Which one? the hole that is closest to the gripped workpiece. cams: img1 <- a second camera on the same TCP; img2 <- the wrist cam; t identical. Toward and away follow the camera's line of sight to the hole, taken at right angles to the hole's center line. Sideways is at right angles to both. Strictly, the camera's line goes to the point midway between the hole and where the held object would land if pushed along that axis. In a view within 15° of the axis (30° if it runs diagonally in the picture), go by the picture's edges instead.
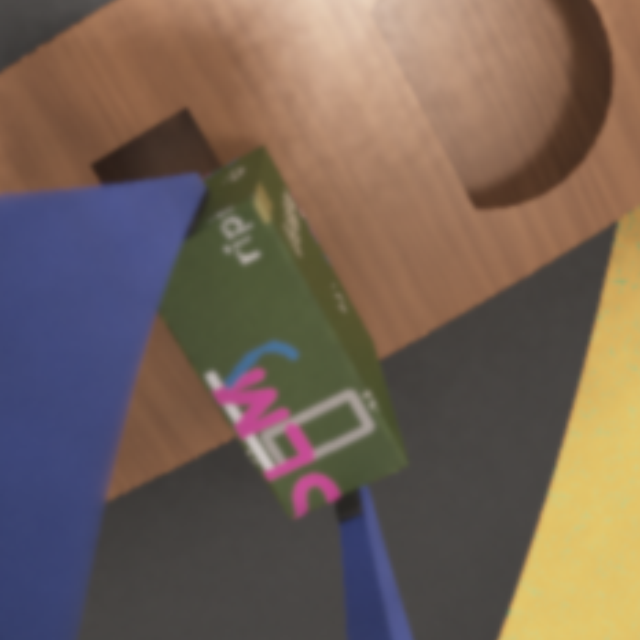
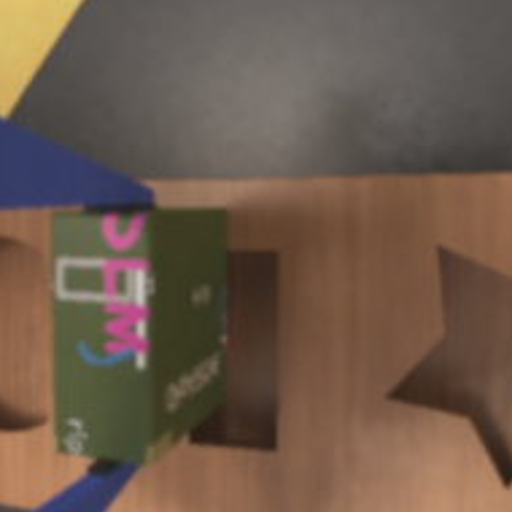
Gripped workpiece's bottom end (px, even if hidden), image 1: (276, 268)
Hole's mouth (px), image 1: (201, 240)
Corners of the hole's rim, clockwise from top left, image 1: (89, 165), (187, 106), (310, 313), (215, 365)
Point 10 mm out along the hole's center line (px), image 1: (198, 252)
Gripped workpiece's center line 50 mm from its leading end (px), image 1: (275, 355)
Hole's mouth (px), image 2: (232, 351)
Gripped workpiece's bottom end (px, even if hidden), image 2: (187, 302)
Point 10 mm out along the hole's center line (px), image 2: (221, 358)
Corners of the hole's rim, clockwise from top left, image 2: (187, 249), (279, 250), (277, 451), (188, 444)
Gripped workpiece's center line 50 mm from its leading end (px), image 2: (113, 334)
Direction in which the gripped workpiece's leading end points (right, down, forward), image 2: [0.35, 0.00, 0.94]
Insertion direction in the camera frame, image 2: [0.38, 0.02, 0.92]
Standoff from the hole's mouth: 0.0027 m
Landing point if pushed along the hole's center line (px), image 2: (191, 301)
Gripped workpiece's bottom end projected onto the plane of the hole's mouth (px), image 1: (276, 264)

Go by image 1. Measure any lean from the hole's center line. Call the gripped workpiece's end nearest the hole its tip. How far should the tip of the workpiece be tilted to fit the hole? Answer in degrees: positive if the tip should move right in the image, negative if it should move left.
-2°

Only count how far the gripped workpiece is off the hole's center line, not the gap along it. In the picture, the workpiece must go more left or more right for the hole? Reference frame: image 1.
More left

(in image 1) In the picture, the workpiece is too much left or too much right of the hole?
Too much right

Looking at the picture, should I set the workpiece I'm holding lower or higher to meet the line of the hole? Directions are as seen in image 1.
higher

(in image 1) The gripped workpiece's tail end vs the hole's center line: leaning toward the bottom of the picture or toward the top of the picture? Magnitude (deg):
0°

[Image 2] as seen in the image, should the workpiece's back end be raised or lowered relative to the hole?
it should be raised.

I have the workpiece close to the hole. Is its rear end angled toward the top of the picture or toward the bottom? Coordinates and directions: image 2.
Bottom
